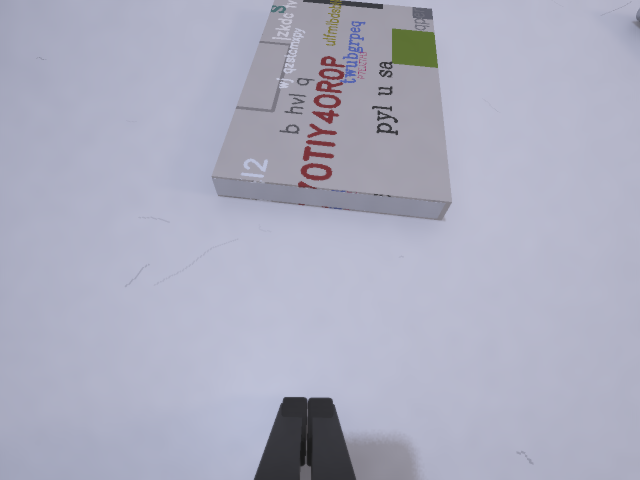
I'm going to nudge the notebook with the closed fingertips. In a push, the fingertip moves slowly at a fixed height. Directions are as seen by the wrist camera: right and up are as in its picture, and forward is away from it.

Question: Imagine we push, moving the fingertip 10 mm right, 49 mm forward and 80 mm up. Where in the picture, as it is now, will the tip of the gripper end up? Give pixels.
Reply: [335, 160]

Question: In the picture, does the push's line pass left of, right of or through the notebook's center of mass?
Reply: Through it

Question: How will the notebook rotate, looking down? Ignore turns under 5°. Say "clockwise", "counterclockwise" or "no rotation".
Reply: no rotation

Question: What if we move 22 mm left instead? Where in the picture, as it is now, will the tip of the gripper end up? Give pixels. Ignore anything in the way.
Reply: [227, 408]

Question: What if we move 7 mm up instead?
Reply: [307, 383]
